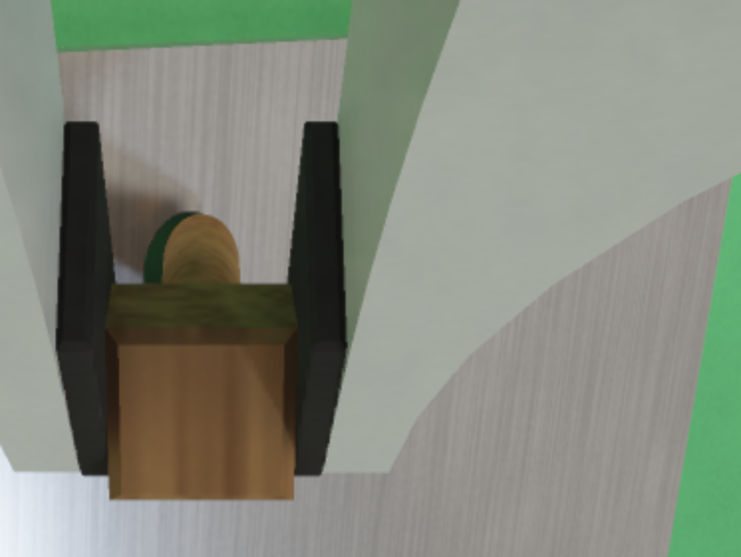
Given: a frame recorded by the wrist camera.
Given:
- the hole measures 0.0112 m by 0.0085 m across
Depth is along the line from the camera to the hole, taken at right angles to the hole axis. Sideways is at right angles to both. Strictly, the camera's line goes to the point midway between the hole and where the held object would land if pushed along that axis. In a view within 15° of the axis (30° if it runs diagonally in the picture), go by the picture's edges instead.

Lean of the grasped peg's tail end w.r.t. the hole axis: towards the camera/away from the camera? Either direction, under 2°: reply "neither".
towards
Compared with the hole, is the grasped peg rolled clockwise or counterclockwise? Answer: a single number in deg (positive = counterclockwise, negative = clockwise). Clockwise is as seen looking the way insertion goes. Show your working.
Across its tip, its midline runs from [163, 265] to [239, 265]
Matched to the hole, that would run from [163, 263] to [239, 266]
So it's rolled about 3° counterclockwise
Answer: 3
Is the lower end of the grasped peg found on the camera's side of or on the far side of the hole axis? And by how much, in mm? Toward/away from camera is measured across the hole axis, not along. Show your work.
Tip at [201, 265], hole at [184, 271]
Gap along the axis ≈ 3.1 mm
Pushed straight in, it lands at [185, 255]
Its miss has a component of 7.2 px towards the camera
Scale that way ≈ 8.74 px/mm
Offset = 7.2 / 8.74 = 0.8 mm
Answer: camera's side, 0.8 mm
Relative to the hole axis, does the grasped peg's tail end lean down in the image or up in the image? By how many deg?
down, 16°
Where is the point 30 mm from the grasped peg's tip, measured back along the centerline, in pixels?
[201, 387]
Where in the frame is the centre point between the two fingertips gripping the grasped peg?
[201, 376]
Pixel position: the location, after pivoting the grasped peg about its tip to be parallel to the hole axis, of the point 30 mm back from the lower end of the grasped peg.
[389, 371]
